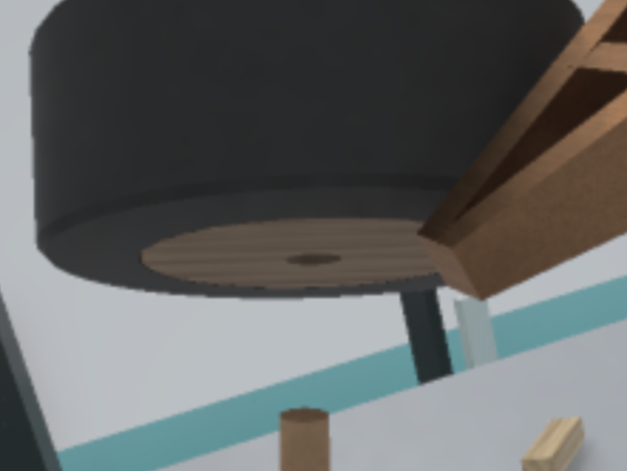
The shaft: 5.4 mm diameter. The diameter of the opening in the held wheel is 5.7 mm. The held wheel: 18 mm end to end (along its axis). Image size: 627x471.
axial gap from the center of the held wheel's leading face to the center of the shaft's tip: 16.0 mm
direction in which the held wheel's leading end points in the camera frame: [0.03, 1.00, 0.02]
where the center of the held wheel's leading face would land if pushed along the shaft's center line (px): (314, 412)
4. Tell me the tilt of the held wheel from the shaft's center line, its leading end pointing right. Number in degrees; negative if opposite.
1
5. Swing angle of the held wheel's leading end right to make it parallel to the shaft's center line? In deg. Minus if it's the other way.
-1
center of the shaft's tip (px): (304, 414)
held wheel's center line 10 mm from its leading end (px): (310, 159)
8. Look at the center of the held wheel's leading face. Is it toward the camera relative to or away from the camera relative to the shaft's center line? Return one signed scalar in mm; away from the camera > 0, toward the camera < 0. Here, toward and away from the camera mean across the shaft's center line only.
0.7
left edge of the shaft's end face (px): (278, 415)
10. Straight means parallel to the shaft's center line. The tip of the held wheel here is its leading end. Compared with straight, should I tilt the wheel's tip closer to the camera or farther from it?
Farther from the camera.
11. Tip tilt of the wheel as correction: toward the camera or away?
As correction, the tip should be tilted 18° away from the camera.
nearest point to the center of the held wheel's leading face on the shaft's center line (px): (301, 260)
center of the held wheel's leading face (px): (313, 259)
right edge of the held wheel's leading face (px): (579, 251)
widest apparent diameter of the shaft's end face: 51 px
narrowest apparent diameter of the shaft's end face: 14 px
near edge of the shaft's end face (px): (304, 422)
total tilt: 18 degrees
